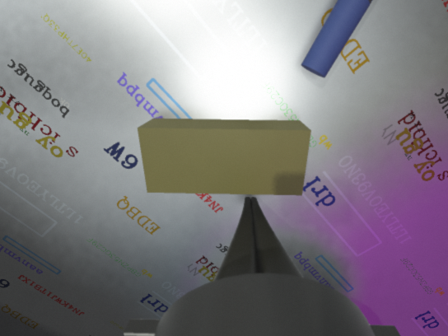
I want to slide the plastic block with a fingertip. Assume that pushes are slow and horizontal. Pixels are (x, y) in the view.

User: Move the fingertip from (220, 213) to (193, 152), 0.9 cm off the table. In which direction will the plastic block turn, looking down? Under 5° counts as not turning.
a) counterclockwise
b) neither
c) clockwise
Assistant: c
